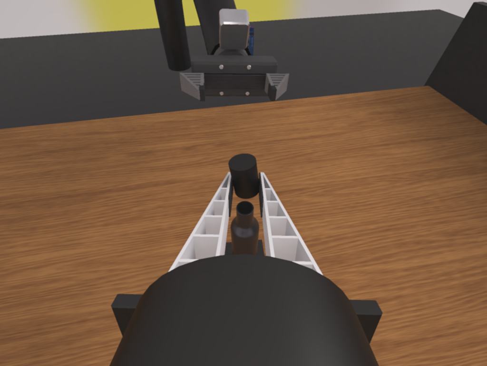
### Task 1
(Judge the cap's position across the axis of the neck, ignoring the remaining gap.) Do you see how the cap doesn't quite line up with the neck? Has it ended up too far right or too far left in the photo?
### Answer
It's ended up too far right.
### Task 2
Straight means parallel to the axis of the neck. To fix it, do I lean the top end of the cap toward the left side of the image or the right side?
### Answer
Right side
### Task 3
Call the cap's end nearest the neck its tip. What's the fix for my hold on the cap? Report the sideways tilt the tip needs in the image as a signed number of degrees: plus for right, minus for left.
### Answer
-8°
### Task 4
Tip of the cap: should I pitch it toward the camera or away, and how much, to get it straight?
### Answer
Away, 6°
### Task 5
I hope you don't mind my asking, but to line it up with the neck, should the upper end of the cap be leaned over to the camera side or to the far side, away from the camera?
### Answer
Camera side
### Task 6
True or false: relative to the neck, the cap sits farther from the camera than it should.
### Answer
True
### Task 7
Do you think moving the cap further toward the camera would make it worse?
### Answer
No
